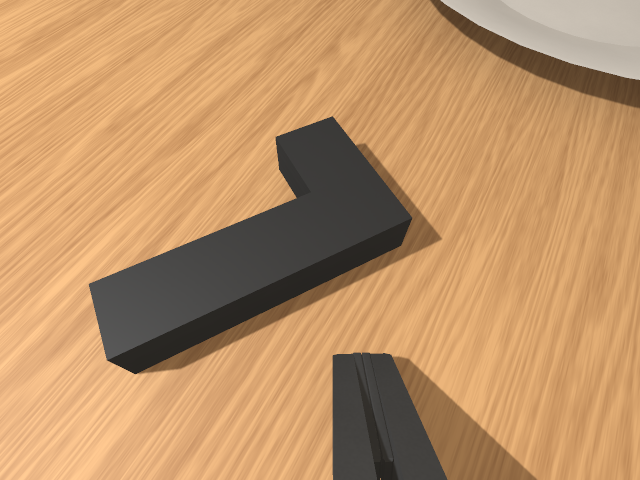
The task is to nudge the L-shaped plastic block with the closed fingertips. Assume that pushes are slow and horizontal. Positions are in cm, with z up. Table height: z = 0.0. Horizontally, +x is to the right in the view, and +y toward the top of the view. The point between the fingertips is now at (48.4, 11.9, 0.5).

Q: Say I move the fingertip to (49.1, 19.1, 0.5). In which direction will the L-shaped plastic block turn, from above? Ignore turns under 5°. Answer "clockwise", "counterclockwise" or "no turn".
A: counterclockwise

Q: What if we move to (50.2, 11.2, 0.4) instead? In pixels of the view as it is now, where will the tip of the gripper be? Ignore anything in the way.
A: (422, 386)

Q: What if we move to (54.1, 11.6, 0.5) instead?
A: (549, 373)

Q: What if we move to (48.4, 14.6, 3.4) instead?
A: (366, 236)

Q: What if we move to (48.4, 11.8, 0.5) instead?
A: (361, 364)
